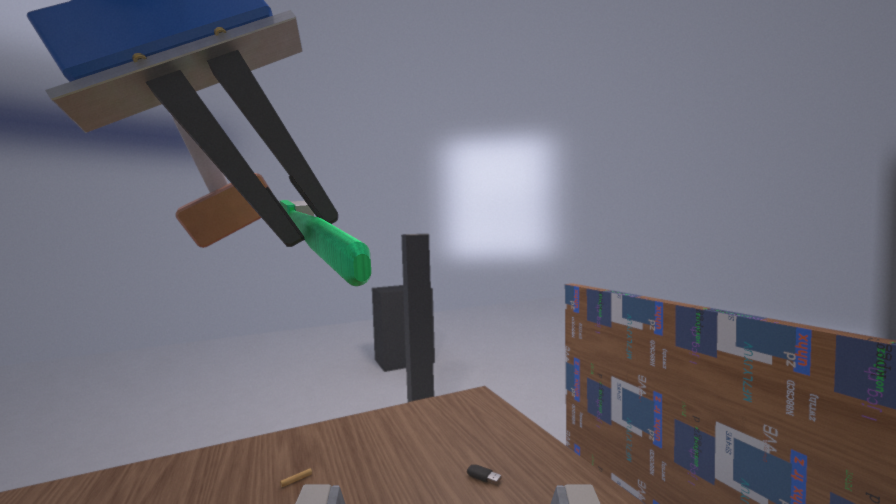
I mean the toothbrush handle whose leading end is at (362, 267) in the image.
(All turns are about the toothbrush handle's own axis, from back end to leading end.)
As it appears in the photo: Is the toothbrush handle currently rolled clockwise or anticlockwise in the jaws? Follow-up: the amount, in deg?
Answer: Clockwise, 24.2 degrees
